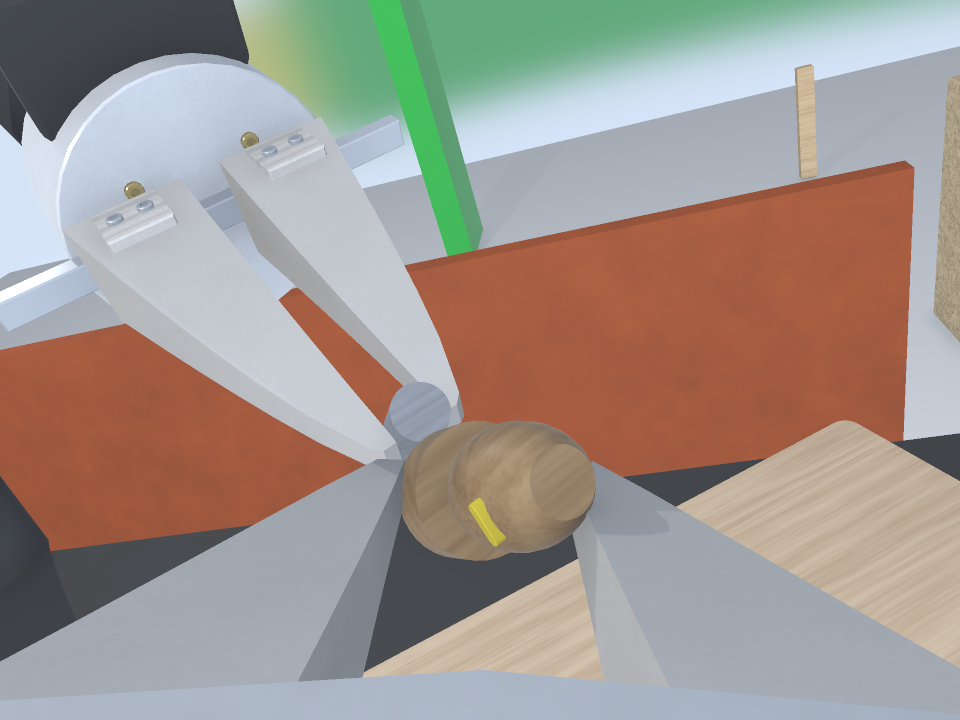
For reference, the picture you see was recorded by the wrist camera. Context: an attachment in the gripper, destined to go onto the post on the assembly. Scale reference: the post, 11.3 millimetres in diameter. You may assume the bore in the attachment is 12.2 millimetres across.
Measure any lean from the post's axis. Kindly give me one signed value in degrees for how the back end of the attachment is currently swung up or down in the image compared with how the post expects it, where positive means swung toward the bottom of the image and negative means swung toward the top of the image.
+6°
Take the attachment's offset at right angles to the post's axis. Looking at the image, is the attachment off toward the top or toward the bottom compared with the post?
It's off toward the bottom of the image.
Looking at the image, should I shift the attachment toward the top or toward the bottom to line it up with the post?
Shift it toward the top of the image.
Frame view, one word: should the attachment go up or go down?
up
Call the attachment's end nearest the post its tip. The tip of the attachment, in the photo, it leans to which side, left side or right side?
left
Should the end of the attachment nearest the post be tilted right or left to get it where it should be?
right
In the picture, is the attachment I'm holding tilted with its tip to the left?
Yes
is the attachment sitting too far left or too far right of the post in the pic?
too far right
